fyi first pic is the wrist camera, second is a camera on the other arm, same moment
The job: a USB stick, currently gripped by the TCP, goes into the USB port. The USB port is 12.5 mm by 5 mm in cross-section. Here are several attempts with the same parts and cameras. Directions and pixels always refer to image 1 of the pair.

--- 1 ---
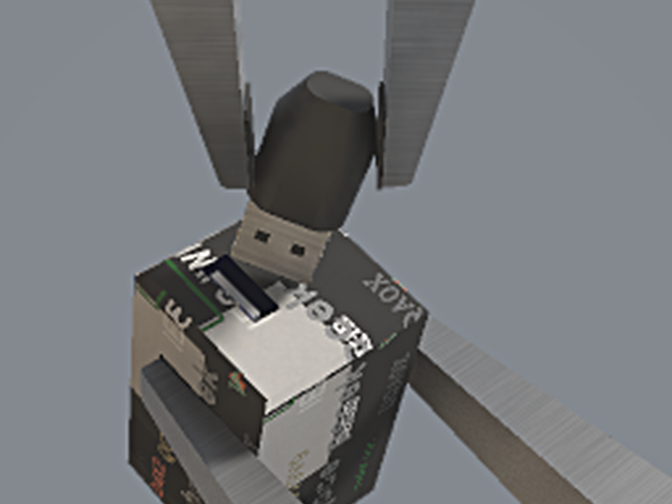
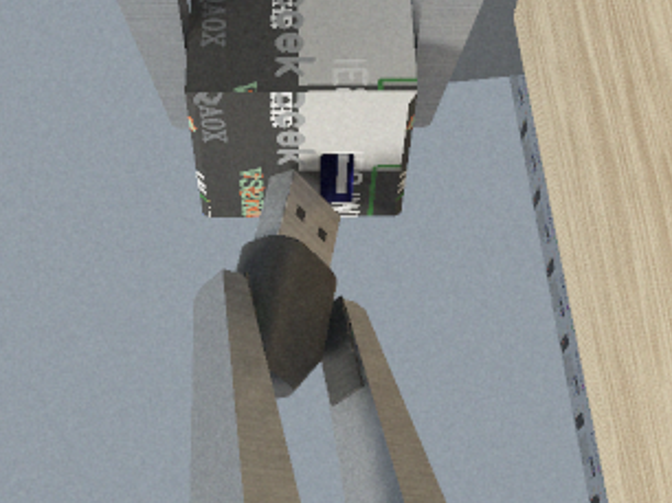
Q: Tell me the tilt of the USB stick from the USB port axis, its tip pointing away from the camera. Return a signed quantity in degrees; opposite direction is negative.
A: -6
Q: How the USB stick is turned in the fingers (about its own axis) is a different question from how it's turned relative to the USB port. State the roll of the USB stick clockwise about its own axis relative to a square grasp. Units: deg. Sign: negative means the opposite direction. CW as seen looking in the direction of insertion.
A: +13
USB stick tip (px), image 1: (271, 262)
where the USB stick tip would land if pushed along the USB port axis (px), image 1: (269, 279)

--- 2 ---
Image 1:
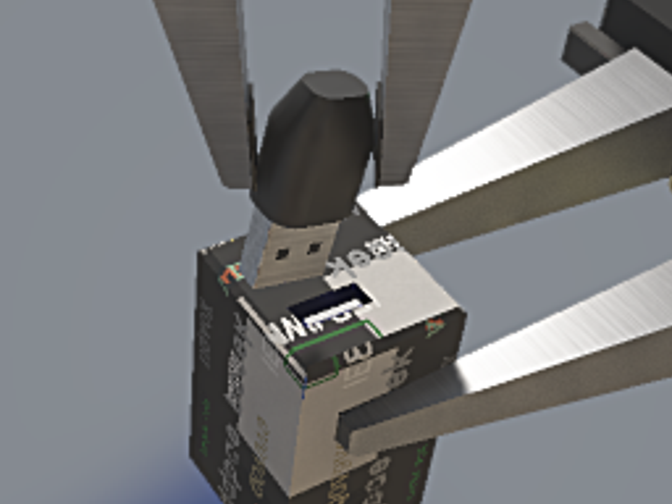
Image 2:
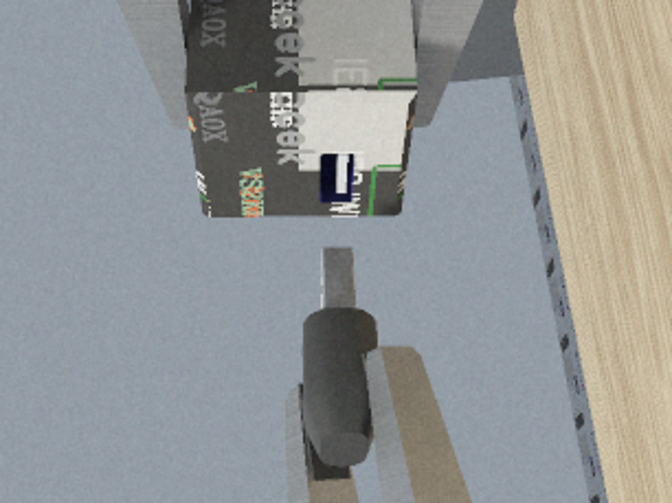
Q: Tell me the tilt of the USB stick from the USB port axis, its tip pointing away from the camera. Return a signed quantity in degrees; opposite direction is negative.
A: -6
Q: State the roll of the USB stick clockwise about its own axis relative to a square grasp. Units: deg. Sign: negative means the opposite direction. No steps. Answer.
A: -33
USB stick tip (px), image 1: (280, 273)
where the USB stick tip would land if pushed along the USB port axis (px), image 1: (275, 325)

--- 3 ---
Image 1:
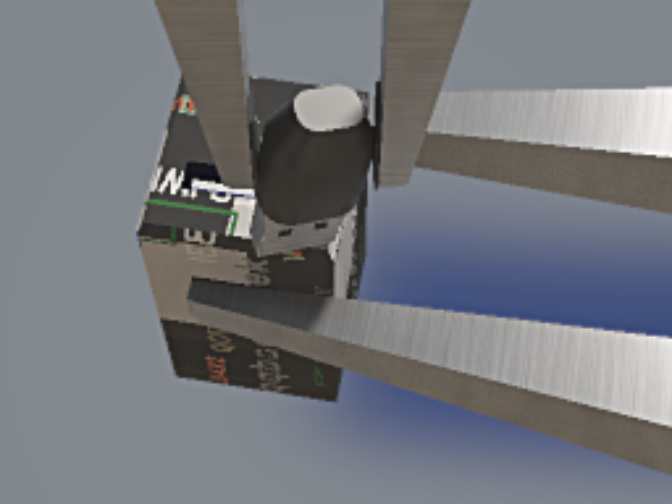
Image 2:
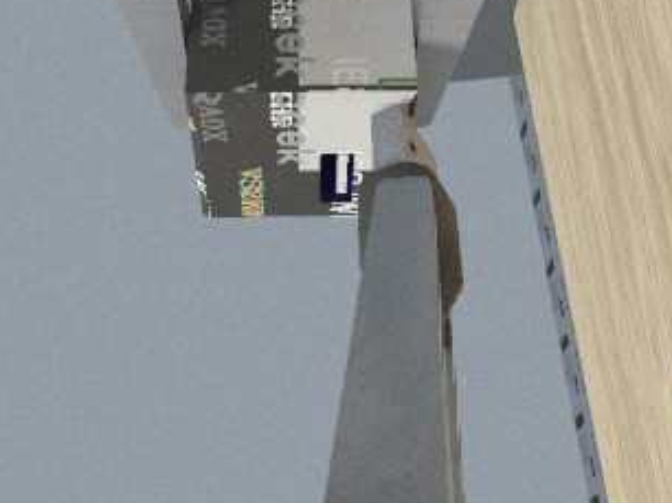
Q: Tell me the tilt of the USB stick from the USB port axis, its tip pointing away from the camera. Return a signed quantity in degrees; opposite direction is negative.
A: +1
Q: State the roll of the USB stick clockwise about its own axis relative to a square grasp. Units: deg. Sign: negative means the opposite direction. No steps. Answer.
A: -18
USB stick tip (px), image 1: (292, 236)
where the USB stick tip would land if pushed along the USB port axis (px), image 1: (292, 242)

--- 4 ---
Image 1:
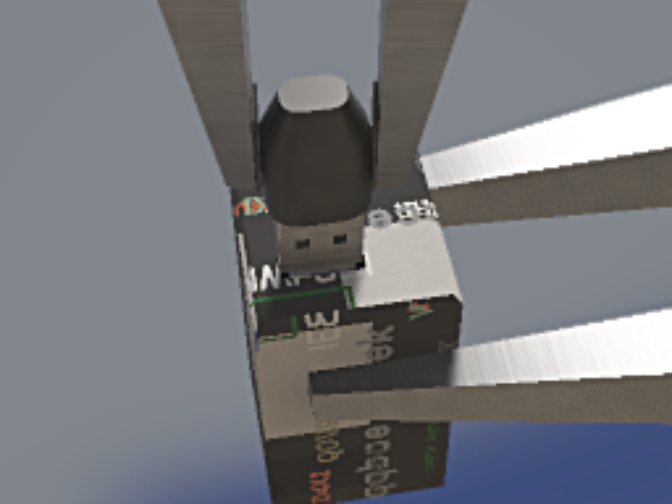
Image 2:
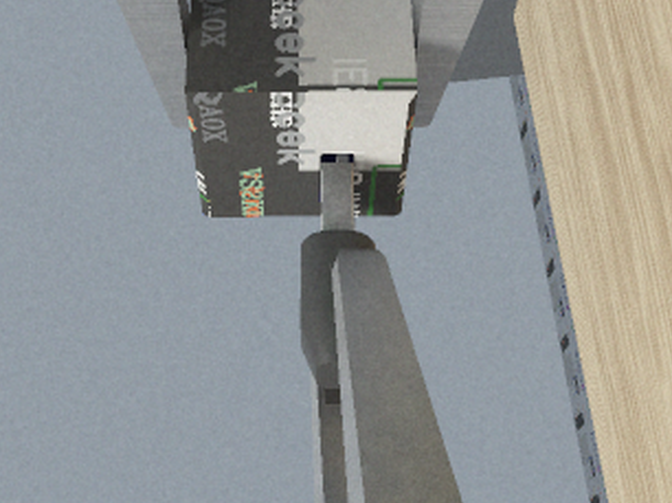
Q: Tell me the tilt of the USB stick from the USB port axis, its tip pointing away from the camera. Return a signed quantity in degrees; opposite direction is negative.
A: 0
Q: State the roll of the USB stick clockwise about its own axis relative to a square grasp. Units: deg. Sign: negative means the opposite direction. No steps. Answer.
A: -9
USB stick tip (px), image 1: (319, 256)
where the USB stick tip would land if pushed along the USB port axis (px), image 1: (320, 261)

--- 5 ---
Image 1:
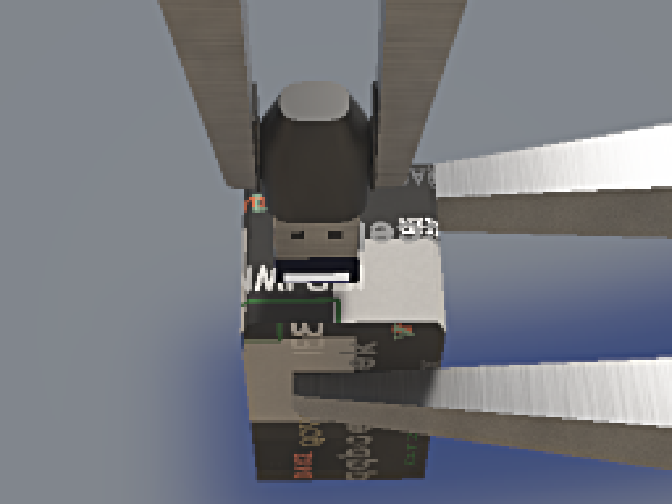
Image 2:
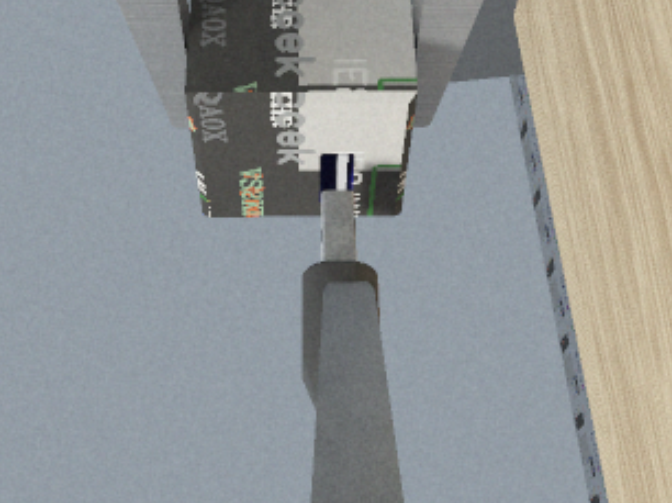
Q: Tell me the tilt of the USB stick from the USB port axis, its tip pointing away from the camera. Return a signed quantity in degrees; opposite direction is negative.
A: 0
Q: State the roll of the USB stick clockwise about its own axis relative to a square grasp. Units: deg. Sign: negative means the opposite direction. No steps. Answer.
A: 0
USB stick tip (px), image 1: (316, 246)
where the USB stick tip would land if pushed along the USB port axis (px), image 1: (317, 269)

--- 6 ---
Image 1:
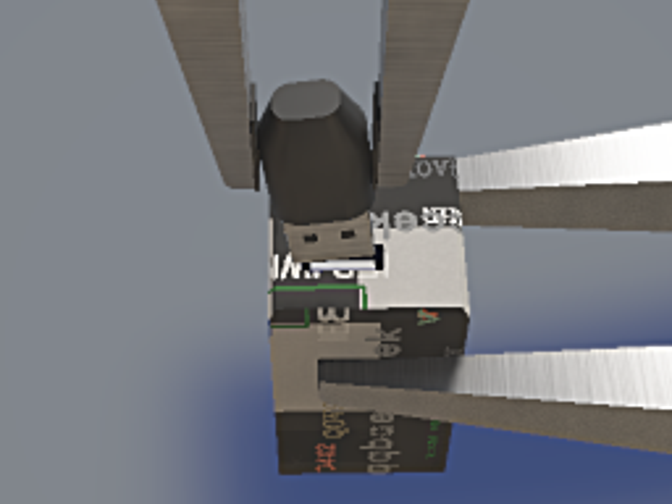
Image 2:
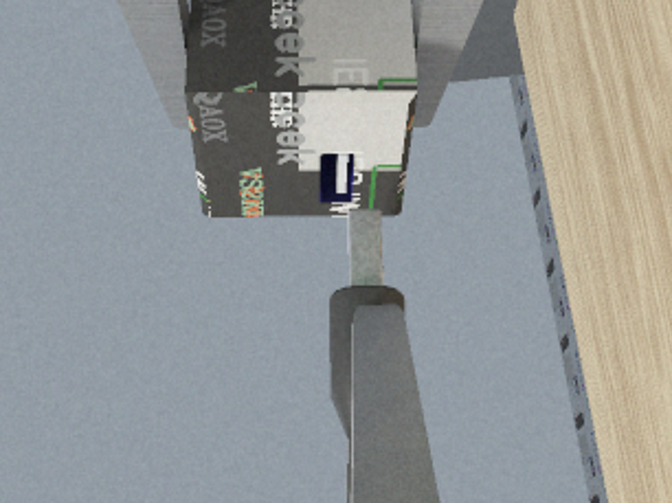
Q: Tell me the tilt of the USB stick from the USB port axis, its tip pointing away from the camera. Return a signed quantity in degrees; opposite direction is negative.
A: 0
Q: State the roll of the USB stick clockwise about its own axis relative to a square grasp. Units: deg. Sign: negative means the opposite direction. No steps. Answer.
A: -2
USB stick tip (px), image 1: (332, 248)
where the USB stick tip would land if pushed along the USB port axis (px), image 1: (332, 278)
